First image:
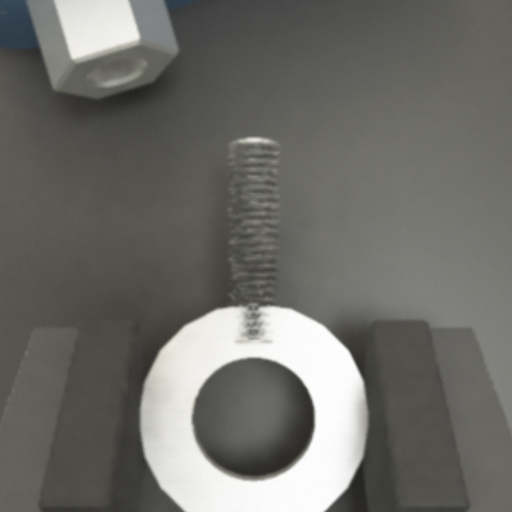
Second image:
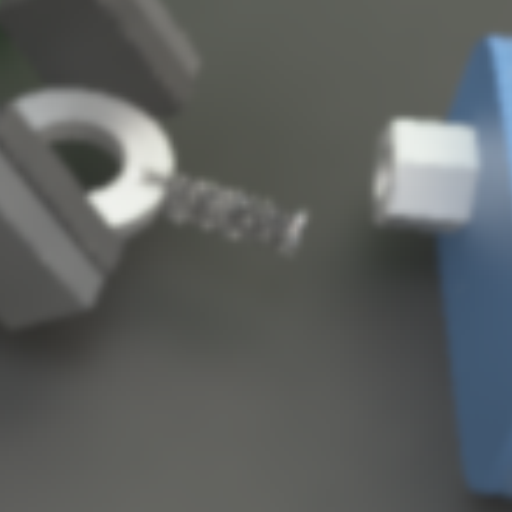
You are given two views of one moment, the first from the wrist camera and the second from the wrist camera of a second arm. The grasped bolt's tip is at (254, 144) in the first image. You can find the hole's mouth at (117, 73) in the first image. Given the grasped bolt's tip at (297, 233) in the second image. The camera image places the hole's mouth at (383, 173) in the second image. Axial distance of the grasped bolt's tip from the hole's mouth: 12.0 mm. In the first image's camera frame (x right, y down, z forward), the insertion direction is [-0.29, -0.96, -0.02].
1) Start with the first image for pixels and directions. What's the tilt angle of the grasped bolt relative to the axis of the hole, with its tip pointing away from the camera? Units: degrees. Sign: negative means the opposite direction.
-1.1
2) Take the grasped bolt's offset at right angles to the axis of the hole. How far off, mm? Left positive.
-12 mm
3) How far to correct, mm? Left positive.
12 mm
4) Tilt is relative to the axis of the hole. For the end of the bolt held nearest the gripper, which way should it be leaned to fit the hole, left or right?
right
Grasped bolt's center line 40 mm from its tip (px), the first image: (254, 497)
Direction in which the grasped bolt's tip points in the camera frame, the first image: [0.00, -1.00, -0.04]
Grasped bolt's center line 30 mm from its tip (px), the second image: (80, 168)
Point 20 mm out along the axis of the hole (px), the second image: (235, 158)
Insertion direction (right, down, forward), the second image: [0.99, 0.10, -0.03]
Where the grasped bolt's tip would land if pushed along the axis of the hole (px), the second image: (389, 242)
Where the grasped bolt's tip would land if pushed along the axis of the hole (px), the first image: (223, 41)
